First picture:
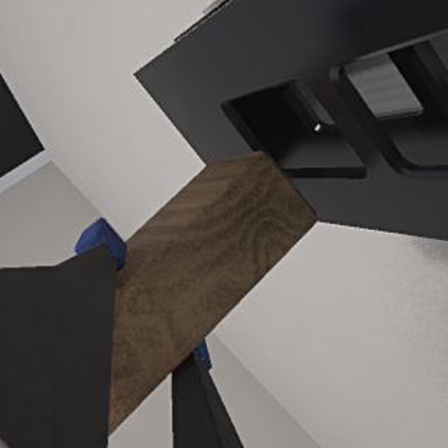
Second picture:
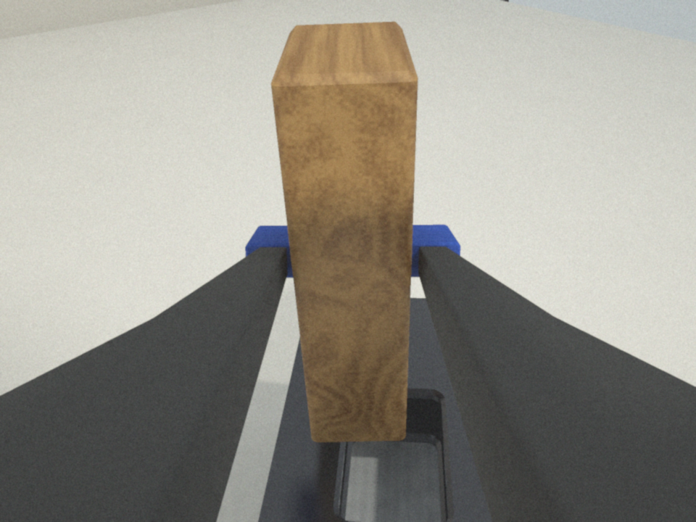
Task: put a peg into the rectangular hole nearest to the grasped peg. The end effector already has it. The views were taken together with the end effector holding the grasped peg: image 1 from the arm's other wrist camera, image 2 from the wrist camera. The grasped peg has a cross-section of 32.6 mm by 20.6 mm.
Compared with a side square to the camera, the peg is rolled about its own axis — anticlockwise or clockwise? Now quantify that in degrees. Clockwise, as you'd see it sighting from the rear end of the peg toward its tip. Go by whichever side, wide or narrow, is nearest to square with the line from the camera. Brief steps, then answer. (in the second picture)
Across its tip, its midline runs from (320, 388) to (395, 387)
Square to the camera, that would run from (320, 389) to (395, 386)
So it's rolled about 1° clockwise
Answer: clockwise, 1°
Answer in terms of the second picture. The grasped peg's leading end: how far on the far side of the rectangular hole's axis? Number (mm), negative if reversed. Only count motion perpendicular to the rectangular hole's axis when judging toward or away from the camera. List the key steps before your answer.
The second picture: tip at (357, 388), rectangular hole at (394, 448)
The first picture: tip at (261, 185), rectangular hole at (284, 136)
Let g be the gap along the axis, d the offset away from the second picture's camera, and s the offset to the right in the second picture
s ≈ -8.4 mm
In the second picture it looks 13.4 mm out along the axis: 0.6 g + 0.8 d + 0.04 s = 13.4
In the first picture it looks 12.4 mm out along the axis: 0.9 g + 0.43 d - 0.12 s = 12.4
Solving: g = 6.9 mm, d = 12.0 mm
Answer: 12.0
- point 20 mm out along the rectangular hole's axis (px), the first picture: (222, 195)
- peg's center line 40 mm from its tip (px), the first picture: (143, 300)
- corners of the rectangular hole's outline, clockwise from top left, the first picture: (220, 106), (300, 81), (367, 175), (273, 175)
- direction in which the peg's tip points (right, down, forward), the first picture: [0.72, -0.66, 0.19]
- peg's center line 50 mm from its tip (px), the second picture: (350, 206)
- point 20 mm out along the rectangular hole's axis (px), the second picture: (395, 388)
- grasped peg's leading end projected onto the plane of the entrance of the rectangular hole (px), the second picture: (358, 407)
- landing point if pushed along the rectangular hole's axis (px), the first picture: (279, 167)
